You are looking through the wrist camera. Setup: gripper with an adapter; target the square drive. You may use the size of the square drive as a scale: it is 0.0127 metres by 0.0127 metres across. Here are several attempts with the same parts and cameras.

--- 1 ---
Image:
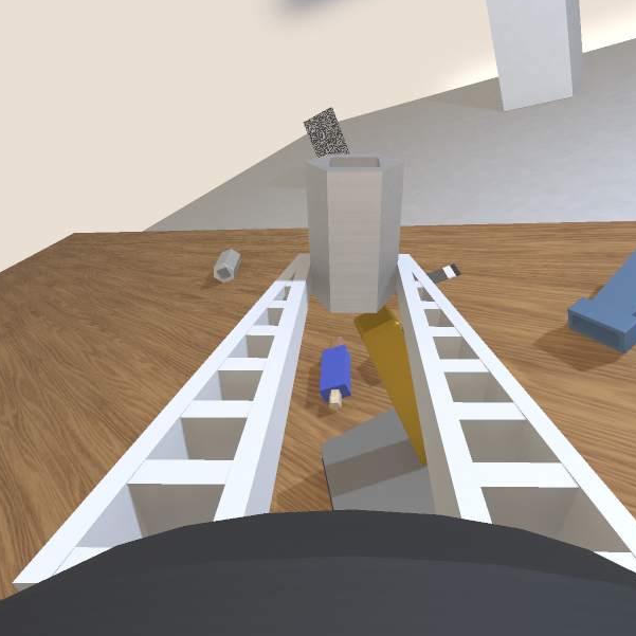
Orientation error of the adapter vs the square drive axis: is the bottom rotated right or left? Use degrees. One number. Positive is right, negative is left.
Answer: -21
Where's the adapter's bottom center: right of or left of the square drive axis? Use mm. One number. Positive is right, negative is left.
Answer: -2.5

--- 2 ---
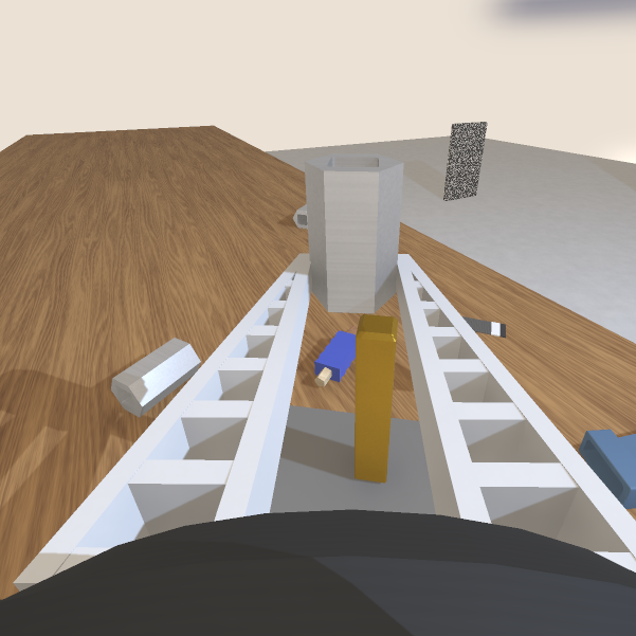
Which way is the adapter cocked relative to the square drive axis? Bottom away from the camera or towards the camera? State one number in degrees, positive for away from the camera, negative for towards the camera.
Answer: 0
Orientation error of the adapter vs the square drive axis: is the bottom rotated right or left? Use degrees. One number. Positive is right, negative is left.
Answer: 0
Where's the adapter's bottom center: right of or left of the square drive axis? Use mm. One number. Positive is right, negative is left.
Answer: -7.9

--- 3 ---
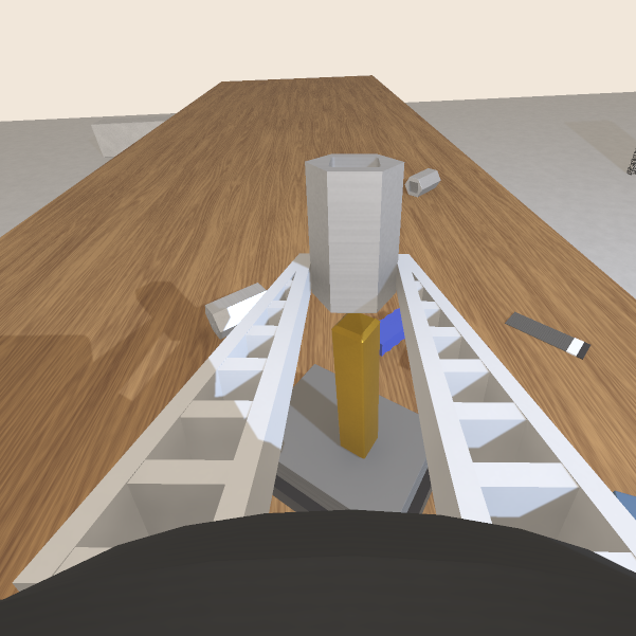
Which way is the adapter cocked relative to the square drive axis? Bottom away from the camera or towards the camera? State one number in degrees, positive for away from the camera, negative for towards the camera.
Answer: -7
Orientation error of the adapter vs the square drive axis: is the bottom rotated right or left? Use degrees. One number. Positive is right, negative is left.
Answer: -2
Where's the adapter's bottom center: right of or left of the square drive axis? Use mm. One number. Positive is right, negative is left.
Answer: -0.4

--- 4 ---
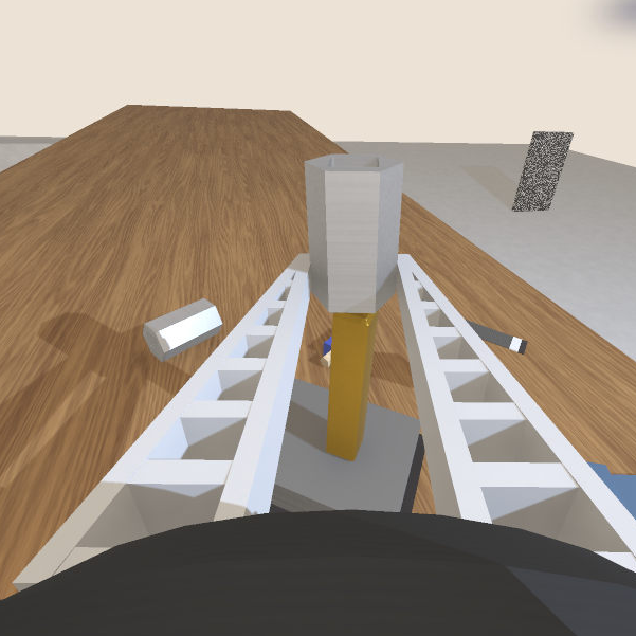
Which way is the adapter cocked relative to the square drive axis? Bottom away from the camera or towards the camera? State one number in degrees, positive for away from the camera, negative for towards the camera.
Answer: -1
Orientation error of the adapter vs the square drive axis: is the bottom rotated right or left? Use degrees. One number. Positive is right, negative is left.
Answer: 4
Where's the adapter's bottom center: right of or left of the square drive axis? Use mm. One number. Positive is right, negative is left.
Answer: -1.6

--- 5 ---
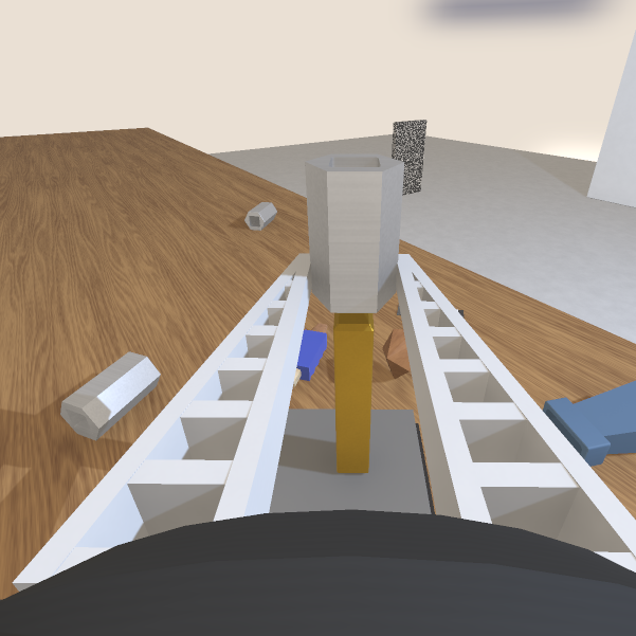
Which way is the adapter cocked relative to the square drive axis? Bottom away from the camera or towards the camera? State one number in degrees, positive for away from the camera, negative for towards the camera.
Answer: 0
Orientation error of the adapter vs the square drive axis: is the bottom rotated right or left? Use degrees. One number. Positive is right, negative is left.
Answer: 0
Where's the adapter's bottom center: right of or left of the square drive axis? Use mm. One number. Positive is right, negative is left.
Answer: 0.0

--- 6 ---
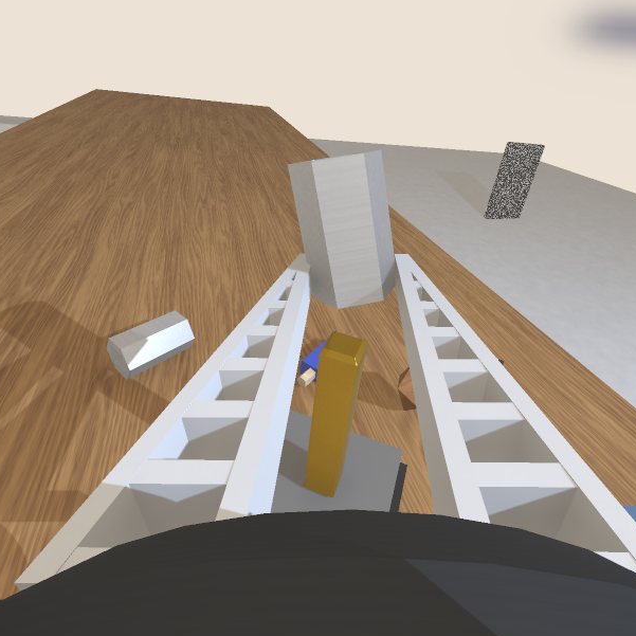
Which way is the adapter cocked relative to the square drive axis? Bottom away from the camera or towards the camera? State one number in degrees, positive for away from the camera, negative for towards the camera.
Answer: -9
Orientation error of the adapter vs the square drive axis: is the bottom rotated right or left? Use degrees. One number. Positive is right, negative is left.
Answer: 17
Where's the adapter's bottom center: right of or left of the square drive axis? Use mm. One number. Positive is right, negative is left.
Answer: 0.9

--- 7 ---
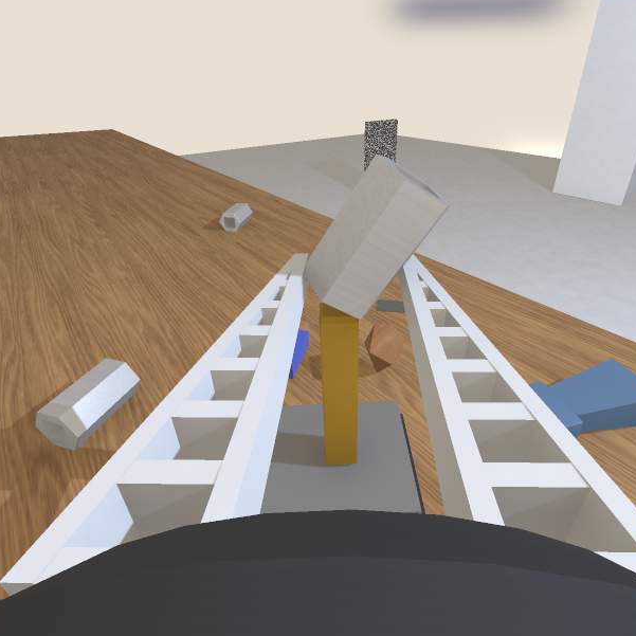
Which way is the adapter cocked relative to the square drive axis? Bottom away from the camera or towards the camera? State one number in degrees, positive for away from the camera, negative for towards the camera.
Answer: 0
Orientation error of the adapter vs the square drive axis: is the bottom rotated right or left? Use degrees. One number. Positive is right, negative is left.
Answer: -32
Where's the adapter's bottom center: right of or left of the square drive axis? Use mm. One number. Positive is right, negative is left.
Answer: -0.1

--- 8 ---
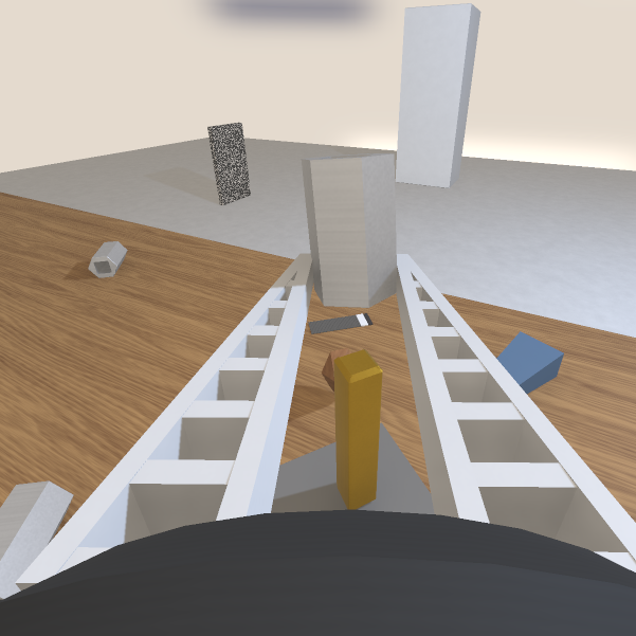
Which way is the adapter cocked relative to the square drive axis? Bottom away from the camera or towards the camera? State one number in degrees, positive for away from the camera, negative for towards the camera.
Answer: -8
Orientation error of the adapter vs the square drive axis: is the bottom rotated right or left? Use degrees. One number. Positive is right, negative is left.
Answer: 4
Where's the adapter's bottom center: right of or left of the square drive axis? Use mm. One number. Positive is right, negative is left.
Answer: -1.2
